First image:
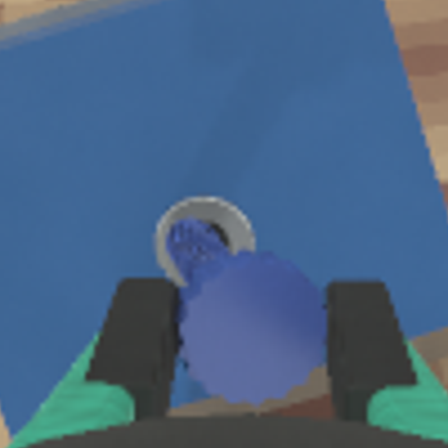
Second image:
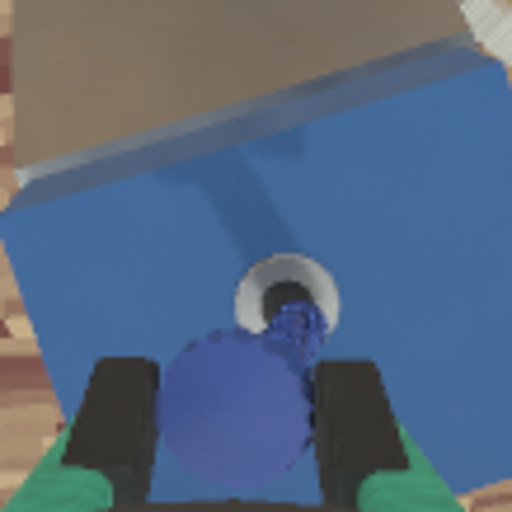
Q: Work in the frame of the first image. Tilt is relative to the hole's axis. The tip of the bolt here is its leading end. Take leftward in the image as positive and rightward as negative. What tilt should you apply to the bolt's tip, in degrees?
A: -14°
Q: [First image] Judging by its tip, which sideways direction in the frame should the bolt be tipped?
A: Right
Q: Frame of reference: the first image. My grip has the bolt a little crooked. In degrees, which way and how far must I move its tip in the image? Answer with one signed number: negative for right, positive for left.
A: -14°
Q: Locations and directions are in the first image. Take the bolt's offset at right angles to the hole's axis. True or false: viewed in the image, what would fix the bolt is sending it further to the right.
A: True
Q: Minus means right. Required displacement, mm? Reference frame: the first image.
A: -2 mm
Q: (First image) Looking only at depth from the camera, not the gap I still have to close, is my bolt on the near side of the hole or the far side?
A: It's on the near side.
